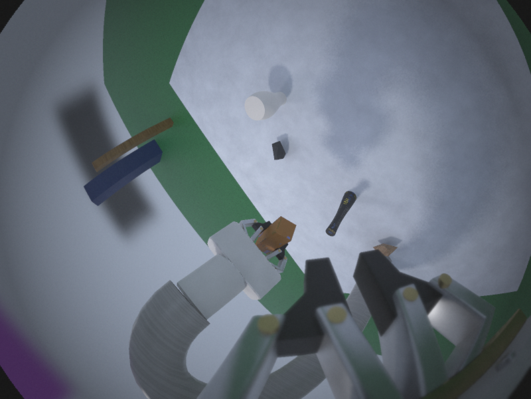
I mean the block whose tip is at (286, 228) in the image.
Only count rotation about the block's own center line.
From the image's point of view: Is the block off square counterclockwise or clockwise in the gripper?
Counterclockwise
